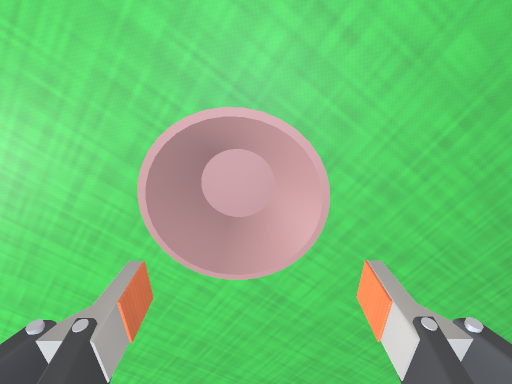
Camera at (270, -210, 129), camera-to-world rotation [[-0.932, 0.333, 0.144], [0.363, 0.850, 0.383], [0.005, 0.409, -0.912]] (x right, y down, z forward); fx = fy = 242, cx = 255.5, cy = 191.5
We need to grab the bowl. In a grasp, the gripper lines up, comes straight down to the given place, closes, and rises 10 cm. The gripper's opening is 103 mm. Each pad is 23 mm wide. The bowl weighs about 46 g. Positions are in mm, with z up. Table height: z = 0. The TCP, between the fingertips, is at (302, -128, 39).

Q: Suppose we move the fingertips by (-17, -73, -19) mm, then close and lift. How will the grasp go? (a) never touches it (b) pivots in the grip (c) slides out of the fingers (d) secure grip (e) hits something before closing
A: c

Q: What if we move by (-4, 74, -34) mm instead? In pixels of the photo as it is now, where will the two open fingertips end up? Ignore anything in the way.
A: (226, 316) and (366, 315)
